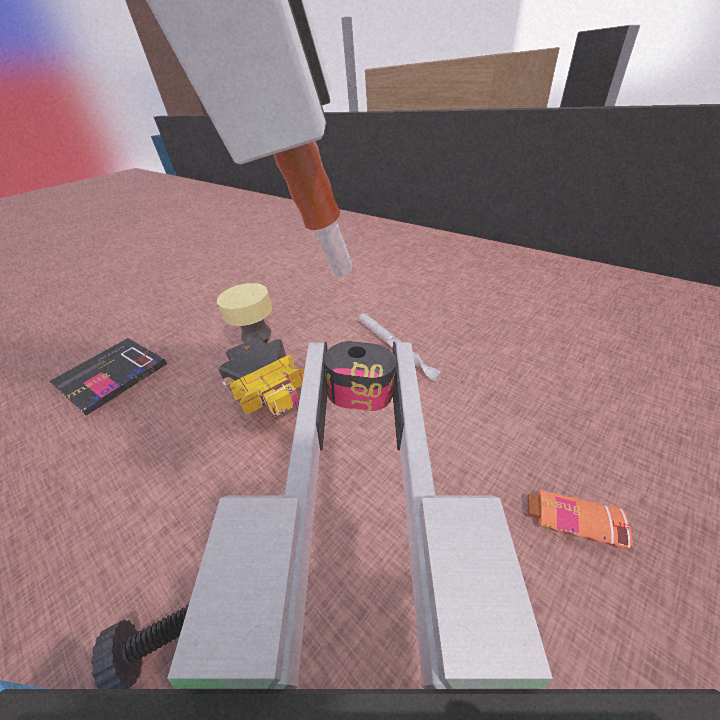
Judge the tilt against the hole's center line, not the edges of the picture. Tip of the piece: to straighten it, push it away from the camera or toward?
Toward

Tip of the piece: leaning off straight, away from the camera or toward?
Away

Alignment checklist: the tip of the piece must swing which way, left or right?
left

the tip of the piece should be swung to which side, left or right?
left

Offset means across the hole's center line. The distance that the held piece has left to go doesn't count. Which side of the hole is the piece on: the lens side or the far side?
the lens side

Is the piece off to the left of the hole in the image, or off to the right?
It's off to the left.
